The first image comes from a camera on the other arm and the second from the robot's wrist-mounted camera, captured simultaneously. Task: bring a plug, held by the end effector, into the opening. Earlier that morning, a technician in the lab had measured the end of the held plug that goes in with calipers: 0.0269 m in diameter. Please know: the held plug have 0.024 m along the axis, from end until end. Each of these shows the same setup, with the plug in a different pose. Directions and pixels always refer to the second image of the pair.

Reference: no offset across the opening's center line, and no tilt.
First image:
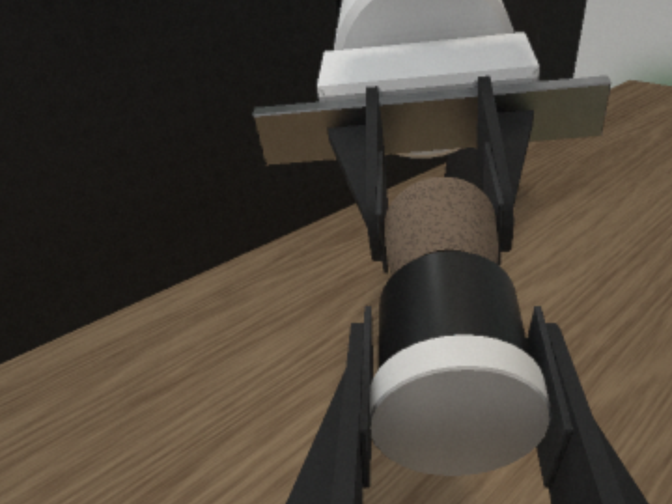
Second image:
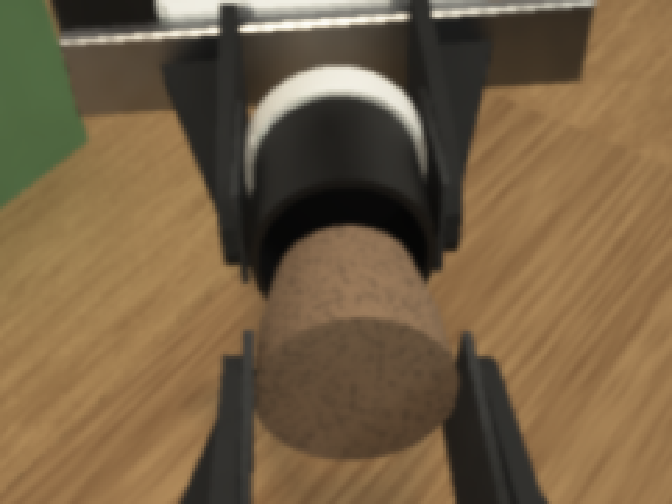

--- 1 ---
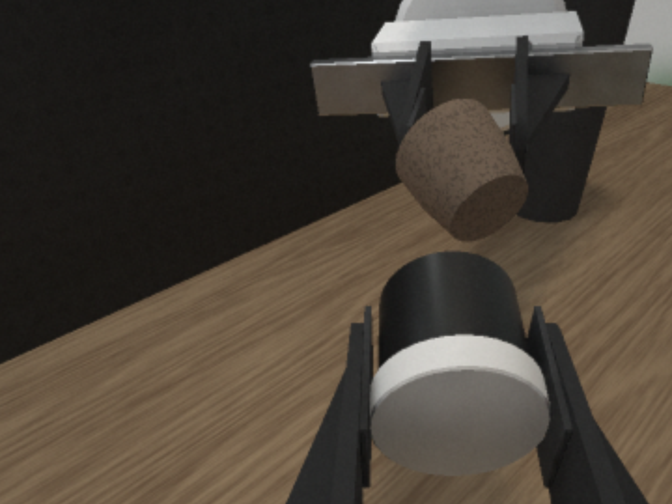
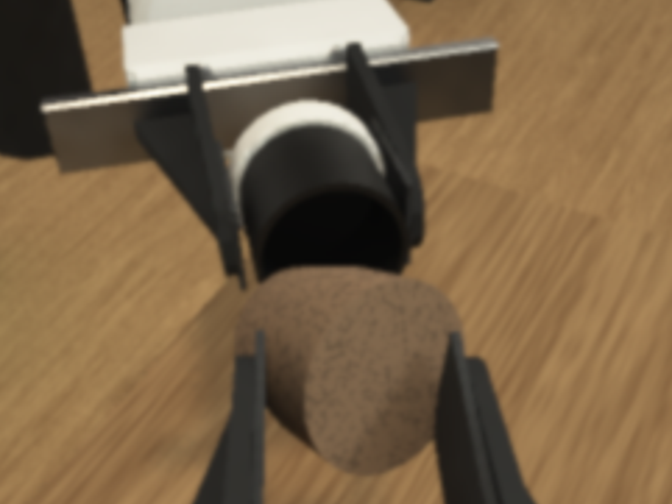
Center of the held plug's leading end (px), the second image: [293, 336]
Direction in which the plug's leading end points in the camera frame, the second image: [-0.54, -0.33, 0.77]

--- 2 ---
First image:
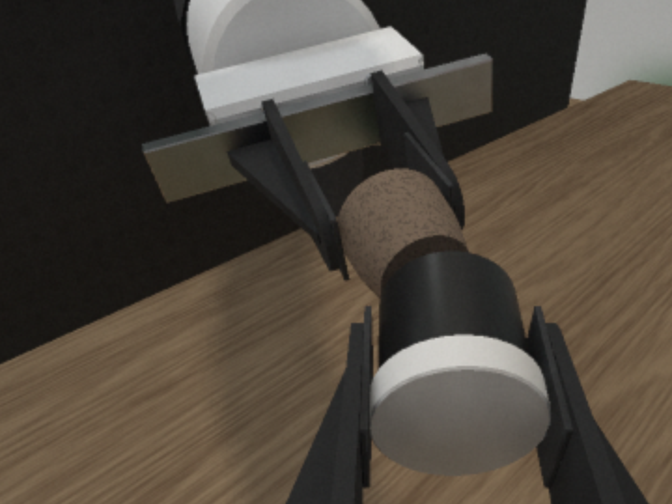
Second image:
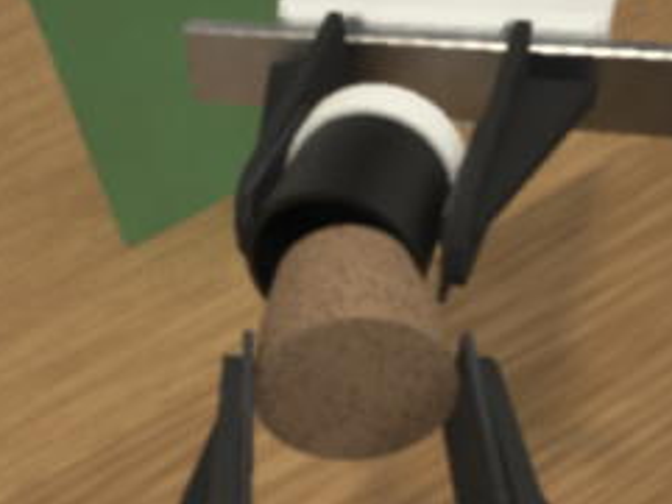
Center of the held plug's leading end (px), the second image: [345, 284]
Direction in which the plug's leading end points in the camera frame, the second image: [-0.01, -0.74, 0.67]

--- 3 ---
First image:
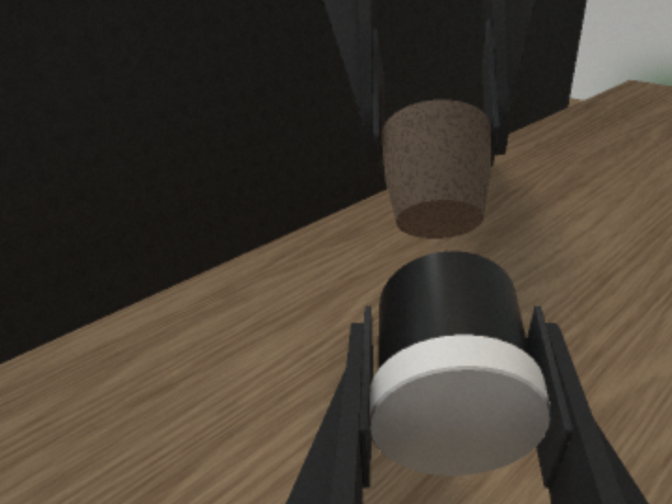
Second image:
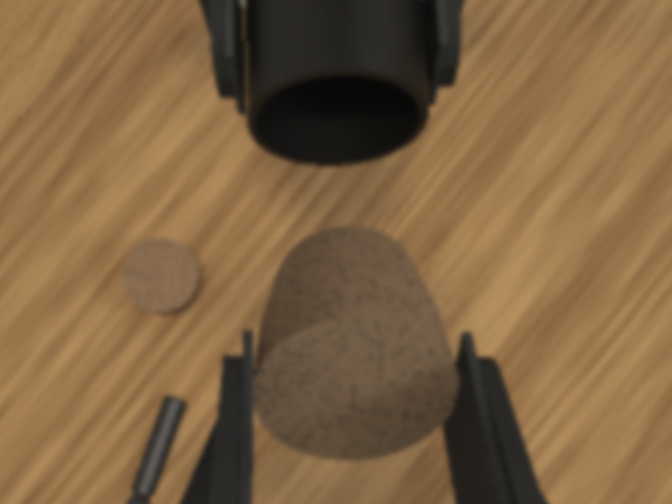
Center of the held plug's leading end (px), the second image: [345, 284]
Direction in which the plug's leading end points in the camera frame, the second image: [-0.01, -0.74, 0.67]

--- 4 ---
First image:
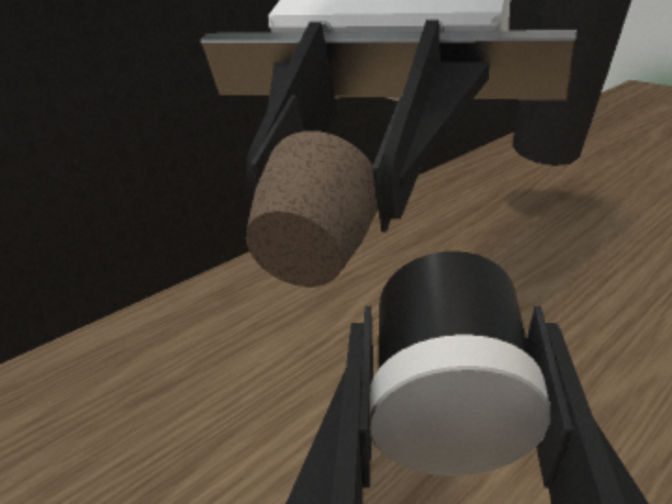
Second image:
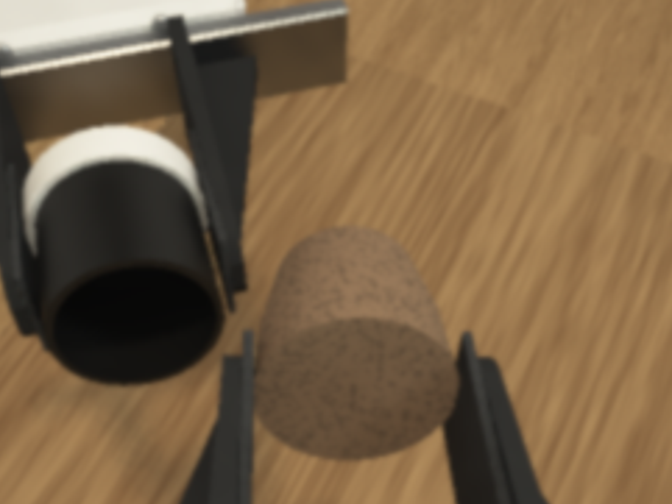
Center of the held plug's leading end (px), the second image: [345, 284]
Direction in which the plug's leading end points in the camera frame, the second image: [-0.01, -0.74, 0.67]

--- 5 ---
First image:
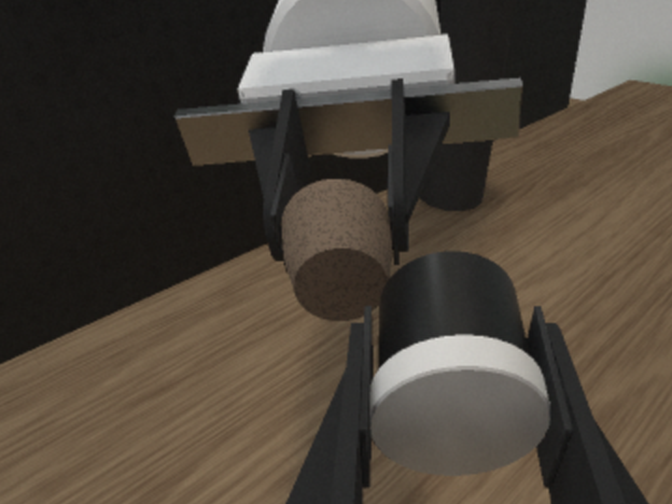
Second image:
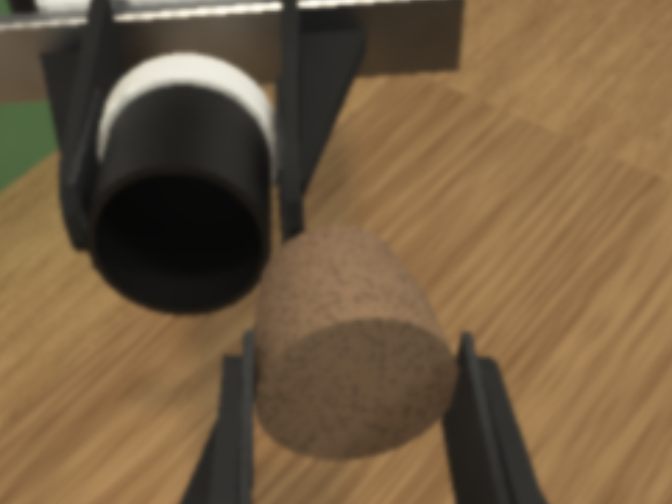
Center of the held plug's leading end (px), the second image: [329, 284]
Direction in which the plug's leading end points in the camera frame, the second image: [-0.12, -0.74, 0.66]
